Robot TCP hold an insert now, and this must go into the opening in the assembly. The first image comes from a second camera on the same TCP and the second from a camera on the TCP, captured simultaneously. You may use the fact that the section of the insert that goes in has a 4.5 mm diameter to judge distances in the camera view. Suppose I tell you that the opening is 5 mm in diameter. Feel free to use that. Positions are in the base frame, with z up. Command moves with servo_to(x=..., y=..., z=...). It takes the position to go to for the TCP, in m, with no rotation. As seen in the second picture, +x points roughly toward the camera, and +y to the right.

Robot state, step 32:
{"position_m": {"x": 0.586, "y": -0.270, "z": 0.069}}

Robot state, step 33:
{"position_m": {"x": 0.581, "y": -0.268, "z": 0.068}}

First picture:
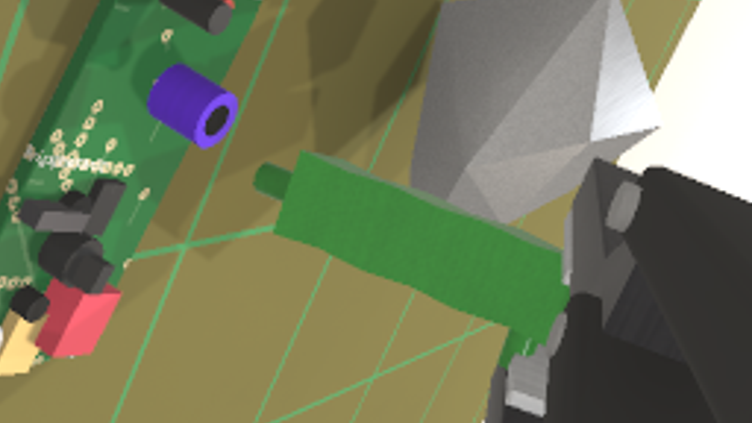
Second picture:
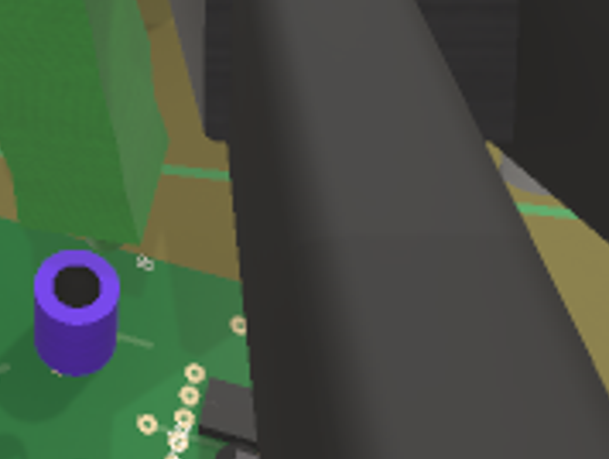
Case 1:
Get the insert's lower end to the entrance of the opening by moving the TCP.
servo_to(x=0.580, y=-0.271, z=0.058)

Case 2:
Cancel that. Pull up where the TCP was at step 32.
{"x": 0.586, "y": -0.270, "z": 0.069}
